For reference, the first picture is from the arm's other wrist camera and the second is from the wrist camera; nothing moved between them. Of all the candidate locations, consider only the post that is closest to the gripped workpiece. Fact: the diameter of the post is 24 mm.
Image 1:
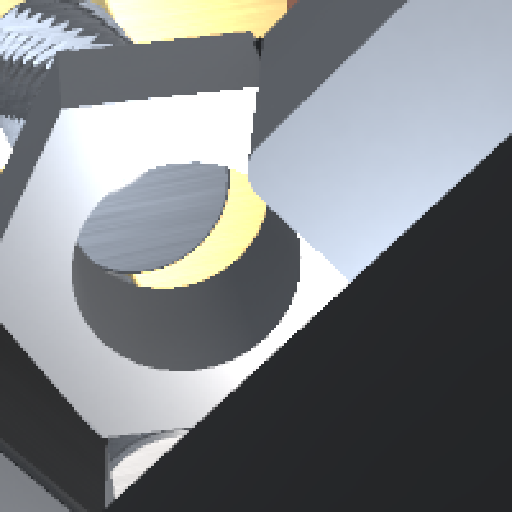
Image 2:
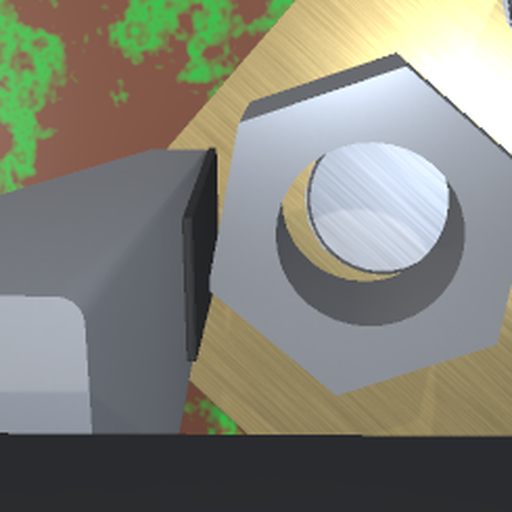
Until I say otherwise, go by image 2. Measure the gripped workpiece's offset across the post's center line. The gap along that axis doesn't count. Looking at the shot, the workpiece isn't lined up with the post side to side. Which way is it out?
Left
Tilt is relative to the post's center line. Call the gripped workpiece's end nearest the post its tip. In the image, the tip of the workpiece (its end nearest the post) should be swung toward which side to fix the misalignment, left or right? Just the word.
right
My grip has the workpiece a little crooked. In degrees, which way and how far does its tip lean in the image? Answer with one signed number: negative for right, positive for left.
7°
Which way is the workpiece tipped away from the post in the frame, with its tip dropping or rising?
rising
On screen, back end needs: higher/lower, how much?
Higher, 8°
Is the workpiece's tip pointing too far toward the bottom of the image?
No
